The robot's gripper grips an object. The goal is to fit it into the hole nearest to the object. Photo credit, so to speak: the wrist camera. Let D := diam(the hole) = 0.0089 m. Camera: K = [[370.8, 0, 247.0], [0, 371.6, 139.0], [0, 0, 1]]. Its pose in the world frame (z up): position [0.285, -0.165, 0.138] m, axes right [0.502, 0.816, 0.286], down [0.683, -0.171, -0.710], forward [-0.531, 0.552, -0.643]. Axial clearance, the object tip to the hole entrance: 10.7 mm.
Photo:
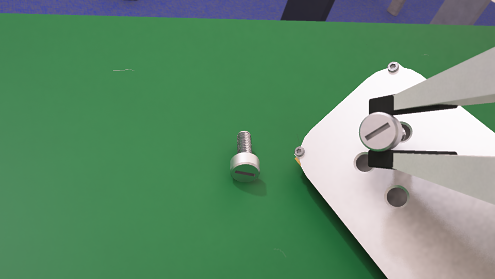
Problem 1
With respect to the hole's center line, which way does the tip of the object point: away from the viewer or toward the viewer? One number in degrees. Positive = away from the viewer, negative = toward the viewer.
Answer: +11

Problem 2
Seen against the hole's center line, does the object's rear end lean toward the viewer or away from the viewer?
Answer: Toward

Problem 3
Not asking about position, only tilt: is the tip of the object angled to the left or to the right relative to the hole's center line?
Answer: Right

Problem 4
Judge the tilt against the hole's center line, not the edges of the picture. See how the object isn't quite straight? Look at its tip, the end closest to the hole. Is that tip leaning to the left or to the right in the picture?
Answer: Right

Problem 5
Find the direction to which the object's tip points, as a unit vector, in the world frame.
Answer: [-0.12, 0.92, -0.37]

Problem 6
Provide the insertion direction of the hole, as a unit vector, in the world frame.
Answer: [0.00, 0.80, -0.59]

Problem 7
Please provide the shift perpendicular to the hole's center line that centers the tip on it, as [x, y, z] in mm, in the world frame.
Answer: [-3.2, 1.7, 2.3]

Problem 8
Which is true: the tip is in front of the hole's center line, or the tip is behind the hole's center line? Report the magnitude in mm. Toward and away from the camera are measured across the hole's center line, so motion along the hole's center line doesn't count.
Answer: In front, 3.9 mm

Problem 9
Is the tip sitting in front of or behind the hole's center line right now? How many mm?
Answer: In front, 3.9 mm
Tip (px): [396, 134]
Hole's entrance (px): [400, 132]
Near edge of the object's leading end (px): [400, 141]
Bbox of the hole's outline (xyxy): [390, 123, 410, 141]
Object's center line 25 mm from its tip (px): [379, 132]
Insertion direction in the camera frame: [0.49, 0.28, 0.83]
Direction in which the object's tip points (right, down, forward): [0.59, 0.02, 0.81]
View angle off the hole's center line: 19°
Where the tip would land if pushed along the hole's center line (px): [400, 141]
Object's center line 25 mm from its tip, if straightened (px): [386, 115]
